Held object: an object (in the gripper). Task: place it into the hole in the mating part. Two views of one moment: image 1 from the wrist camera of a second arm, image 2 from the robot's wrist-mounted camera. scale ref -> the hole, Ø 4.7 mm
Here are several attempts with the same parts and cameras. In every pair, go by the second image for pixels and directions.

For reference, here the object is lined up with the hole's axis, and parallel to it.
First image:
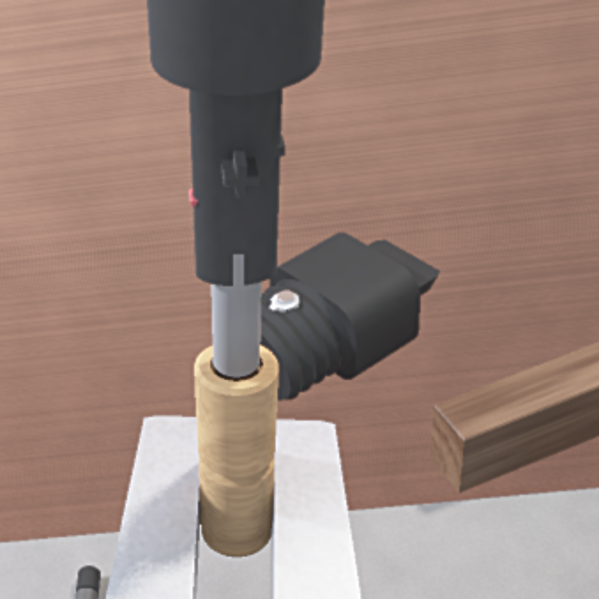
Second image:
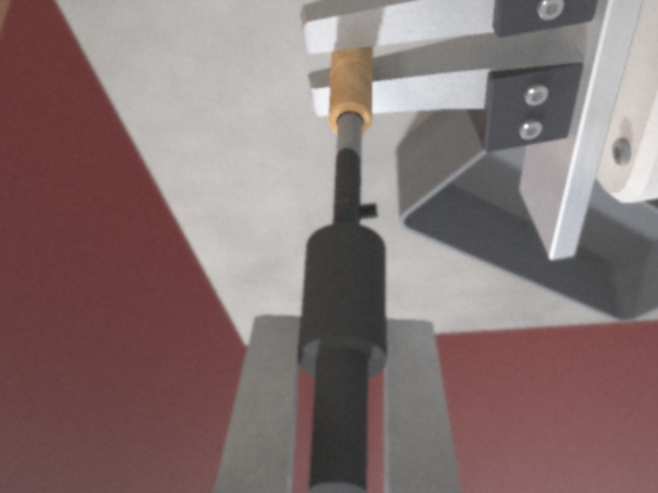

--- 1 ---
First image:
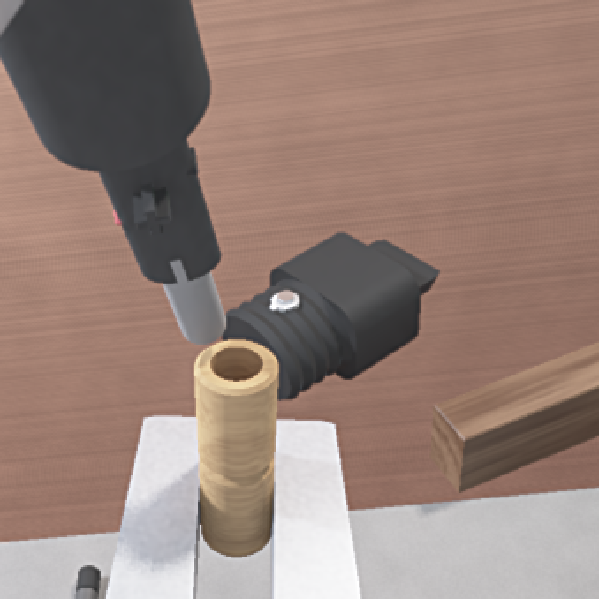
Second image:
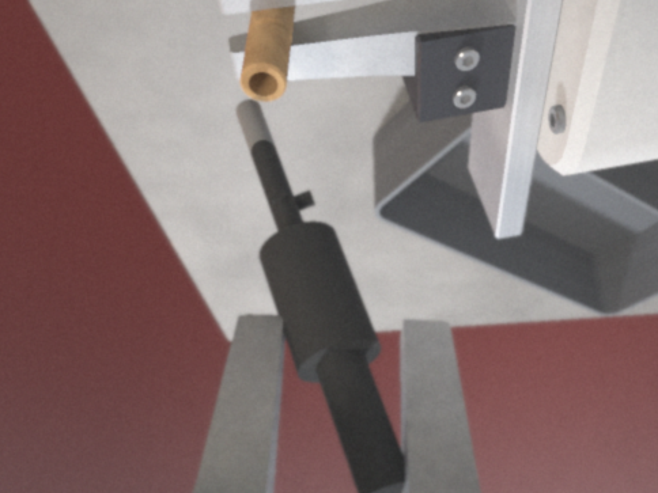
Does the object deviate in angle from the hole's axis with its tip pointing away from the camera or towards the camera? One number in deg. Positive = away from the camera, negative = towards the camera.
-3.3
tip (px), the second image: (247, 108)

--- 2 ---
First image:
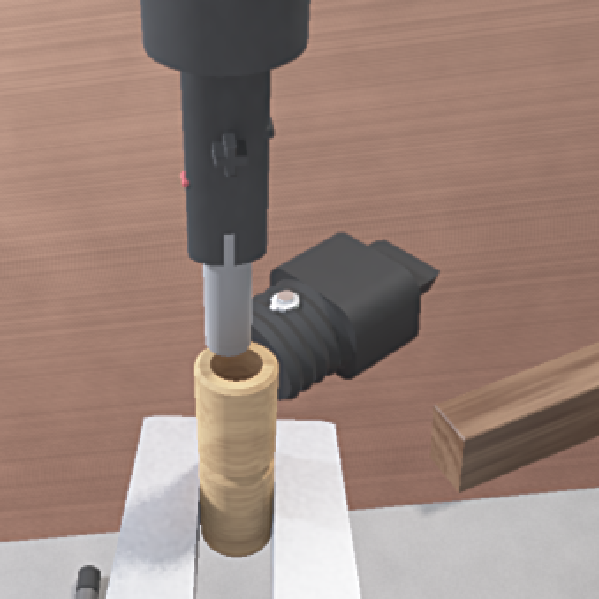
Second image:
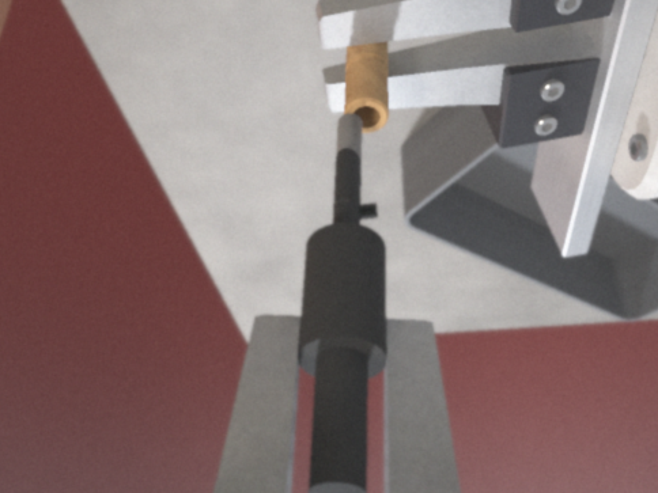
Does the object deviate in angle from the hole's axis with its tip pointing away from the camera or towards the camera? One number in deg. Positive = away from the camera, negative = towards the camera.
0.0
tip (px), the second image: (350, 122)

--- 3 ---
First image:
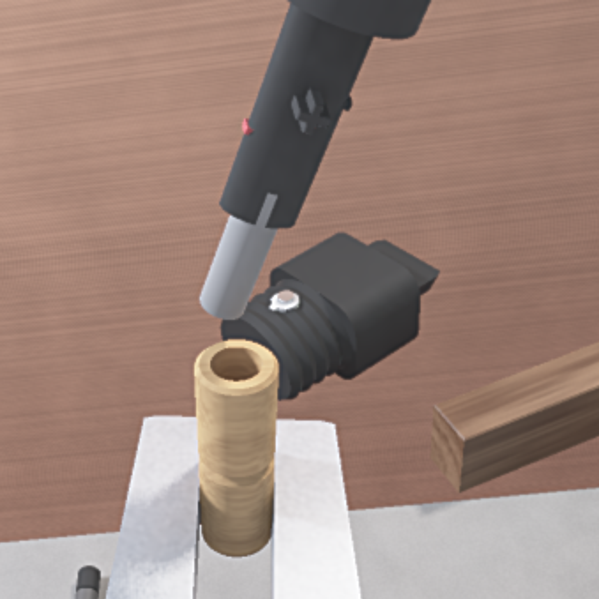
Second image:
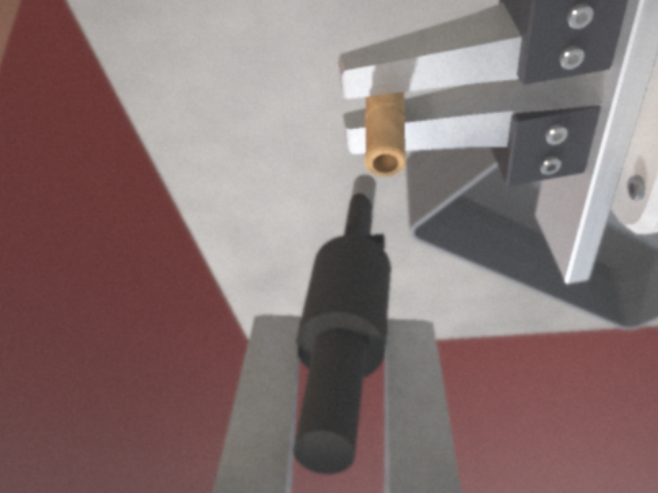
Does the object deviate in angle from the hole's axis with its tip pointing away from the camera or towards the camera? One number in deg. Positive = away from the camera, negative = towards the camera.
18.3
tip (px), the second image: (365, 184)

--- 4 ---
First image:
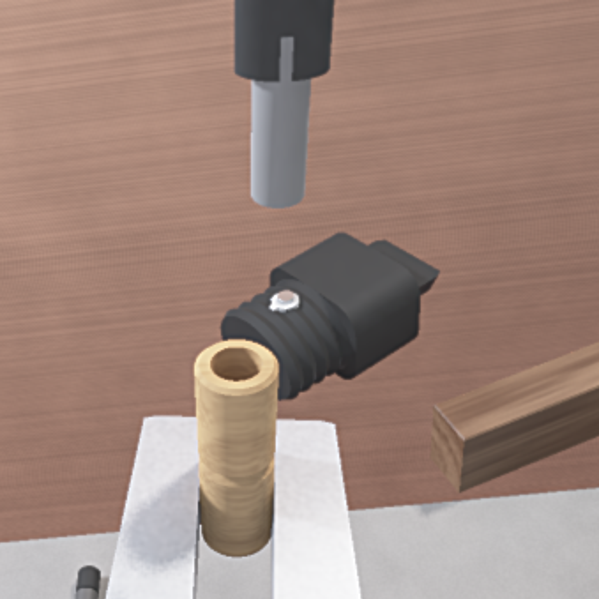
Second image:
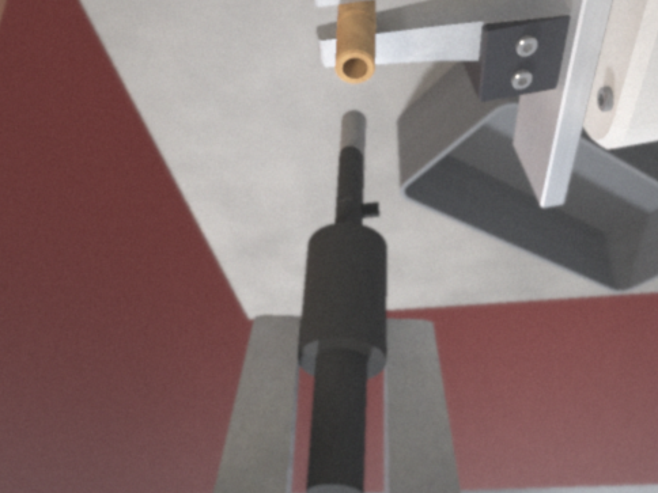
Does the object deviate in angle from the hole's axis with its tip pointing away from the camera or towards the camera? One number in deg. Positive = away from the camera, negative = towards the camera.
0.1
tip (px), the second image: (354, 119)
